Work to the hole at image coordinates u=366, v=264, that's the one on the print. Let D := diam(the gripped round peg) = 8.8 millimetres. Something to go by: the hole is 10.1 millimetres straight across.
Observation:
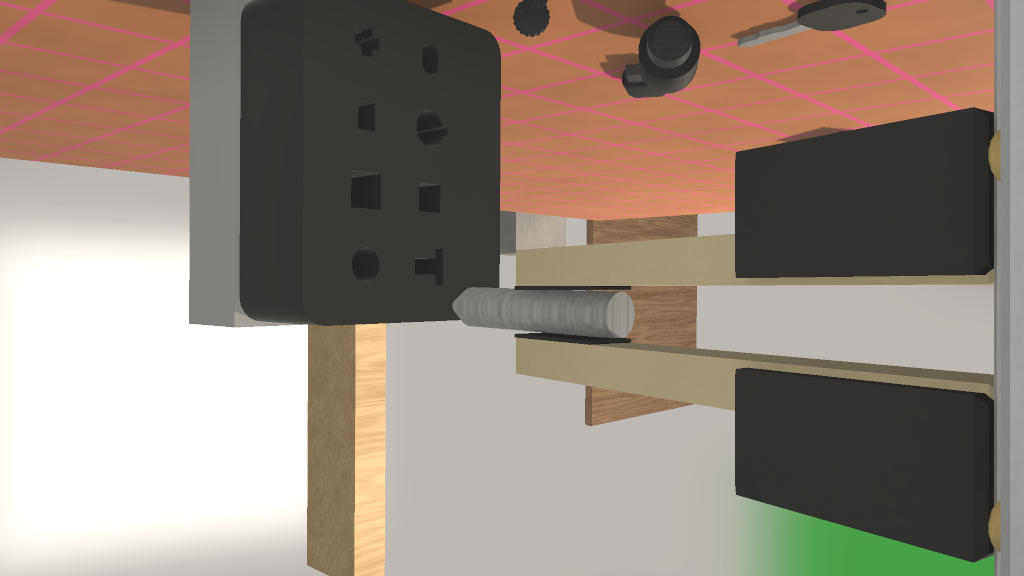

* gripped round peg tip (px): (457, 305)
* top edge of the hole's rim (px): (366, 247)
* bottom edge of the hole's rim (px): (365, 281)
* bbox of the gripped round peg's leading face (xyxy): [452, 299, 461, 312]
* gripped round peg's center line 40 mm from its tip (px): (593, 313)
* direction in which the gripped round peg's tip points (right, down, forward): [-0.71, -0.02, 0.70]
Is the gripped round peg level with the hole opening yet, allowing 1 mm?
no
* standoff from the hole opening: 55 mm
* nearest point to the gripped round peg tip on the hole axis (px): (505, 261)
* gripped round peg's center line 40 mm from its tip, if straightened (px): (600, 310)
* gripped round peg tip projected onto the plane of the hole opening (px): (317, 301)
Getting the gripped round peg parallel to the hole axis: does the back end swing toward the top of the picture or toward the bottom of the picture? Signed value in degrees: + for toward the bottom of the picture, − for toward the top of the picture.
-1
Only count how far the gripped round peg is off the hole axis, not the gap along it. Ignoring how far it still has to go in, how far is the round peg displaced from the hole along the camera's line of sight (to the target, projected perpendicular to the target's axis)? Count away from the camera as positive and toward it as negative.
-17 mm
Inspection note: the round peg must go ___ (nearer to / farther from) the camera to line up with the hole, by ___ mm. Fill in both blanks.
Farther from, 17 mm
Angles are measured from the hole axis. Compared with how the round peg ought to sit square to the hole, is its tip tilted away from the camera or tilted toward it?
Away from the camera
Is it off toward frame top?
No
